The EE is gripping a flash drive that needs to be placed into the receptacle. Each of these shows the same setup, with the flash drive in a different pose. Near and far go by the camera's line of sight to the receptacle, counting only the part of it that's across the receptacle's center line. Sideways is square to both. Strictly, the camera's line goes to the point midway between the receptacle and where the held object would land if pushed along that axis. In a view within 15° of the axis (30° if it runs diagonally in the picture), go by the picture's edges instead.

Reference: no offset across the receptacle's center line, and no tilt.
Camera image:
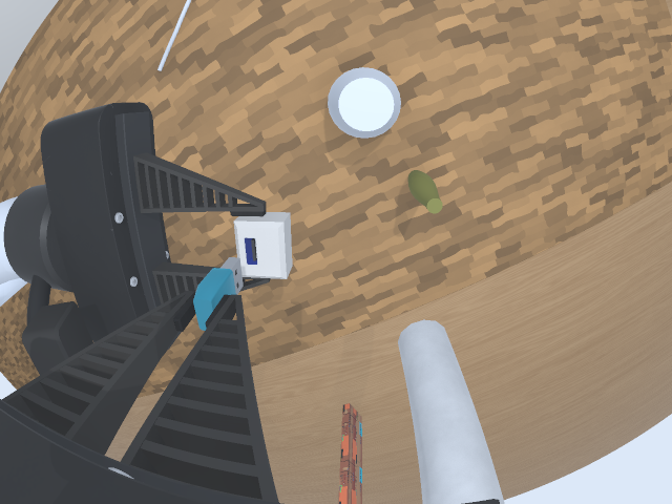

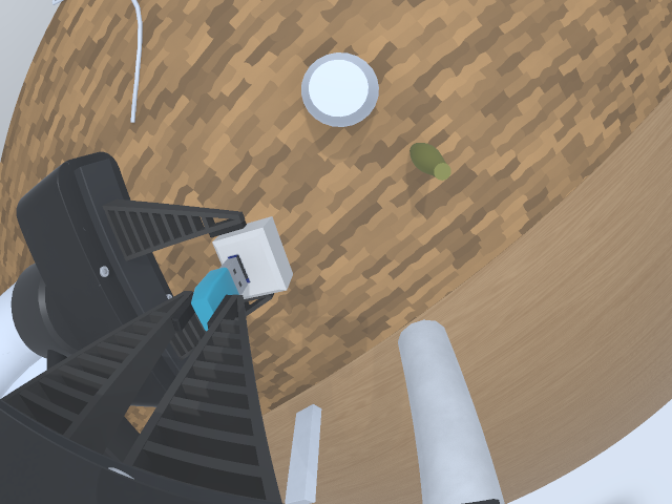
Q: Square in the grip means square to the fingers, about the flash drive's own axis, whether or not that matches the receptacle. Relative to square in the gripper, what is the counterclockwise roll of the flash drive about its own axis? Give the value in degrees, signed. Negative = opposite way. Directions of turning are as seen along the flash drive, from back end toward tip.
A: 16.6
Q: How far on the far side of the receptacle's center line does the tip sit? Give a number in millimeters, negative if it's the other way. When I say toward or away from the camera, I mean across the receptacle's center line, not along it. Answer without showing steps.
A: 0.1

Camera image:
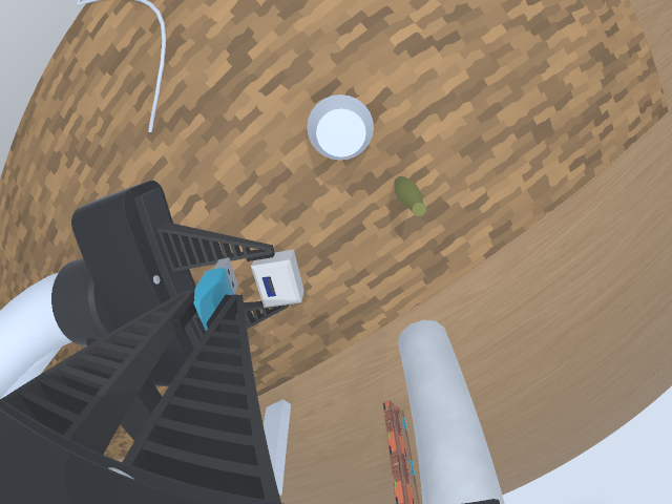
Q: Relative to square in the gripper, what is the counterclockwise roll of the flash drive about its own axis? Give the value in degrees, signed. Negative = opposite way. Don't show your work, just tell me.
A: 10.7
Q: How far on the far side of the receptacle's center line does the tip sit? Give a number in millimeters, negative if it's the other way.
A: -25.1

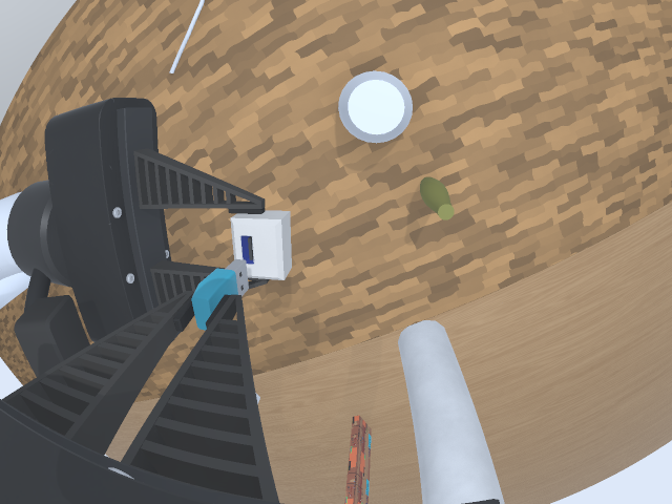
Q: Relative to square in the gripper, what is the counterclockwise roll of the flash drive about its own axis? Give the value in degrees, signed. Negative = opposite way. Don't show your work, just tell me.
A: -0.1
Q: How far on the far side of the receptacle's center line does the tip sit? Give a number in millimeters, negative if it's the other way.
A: 0.8
